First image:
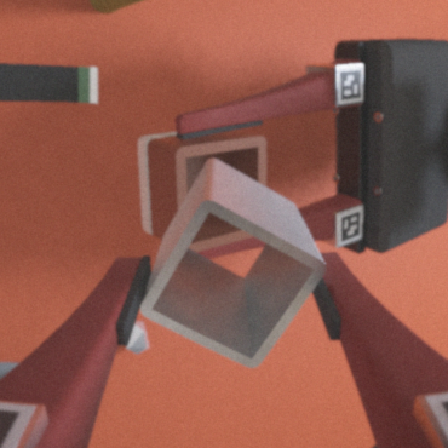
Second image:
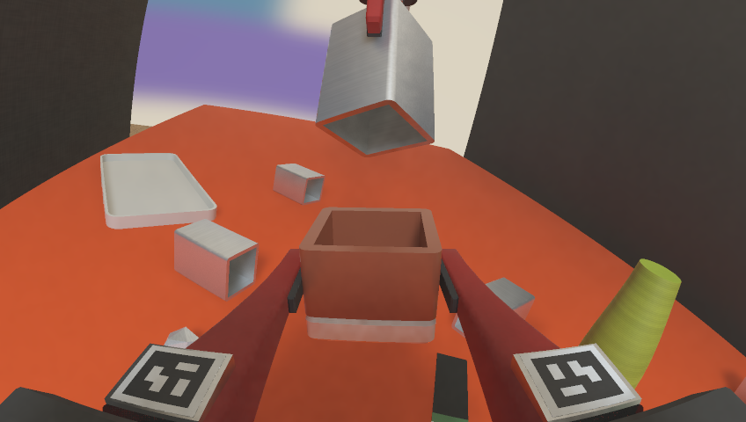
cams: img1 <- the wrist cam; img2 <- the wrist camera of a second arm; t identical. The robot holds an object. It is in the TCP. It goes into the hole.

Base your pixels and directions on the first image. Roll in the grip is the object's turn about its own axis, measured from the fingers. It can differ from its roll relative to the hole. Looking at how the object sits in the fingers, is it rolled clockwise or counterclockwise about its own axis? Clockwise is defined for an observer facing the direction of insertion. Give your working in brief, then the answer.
Across its leading end, its midline runs from (184, 199) to (272, 247)
Square in the fingers, that would run from (178, 225) to (280, 222)
So it's rolled about 31° clockwise
=> Clockwise
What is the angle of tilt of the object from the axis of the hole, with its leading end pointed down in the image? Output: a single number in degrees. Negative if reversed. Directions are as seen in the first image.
-15
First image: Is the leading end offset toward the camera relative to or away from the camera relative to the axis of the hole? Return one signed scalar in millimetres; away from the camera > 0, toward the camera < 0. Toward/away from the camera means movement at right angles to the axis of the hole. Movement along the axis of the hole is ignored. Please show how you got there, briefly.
The first image: leading end at (229, 224), hole at (224, 194)
The second image: leading end at (376, 132), hole at (373, 226)
Let g be the gap along the axis, d the offset away from the first image's camera, and s the offset downward in the first image
s ≈ 8.3 mm
In the first image it looks 4.4 mm out along the axis: 0.61 g + 0.79 d - 0.03 s = 4.4
In the second image it looks 30.9 mm out along the axis: 0.94 g - 0.29 d + 0.19 s = 30.9
Solving: g = 26.7 mm, d = -14.7 mm
=> -14.7
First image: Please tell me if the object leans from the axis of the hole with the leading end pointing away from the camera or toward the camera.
Away
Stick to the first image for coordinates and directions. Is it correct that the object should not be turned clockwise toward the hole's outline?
Yes
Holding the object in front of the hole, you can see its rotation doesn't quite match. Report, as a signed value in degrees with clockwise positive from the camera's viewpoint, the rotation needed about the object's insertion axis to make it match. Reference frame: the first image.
-31 degrees
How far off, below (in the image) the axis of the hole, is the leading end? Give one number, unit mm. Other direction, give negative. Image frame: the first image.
+8.3
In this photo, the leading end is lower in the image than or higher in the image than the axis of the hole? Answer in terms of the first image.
Lower
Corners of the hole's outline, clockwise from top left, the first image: (185, 157), (258, 146), (258, 226), (189, 244)
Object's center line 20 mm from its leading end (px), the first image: (230, 248)
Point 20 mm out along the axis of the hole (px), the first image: (260, 207)
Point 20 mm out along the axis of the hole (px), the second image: (373, 161)
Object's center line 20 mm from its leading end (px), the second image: (379, 84)
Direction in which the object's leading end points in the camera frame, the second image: [-0.06, 0.96, -0.29]
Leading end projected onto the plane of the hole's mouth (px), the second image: (376, 209)
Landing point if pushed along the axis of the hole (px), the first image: (182, 202)
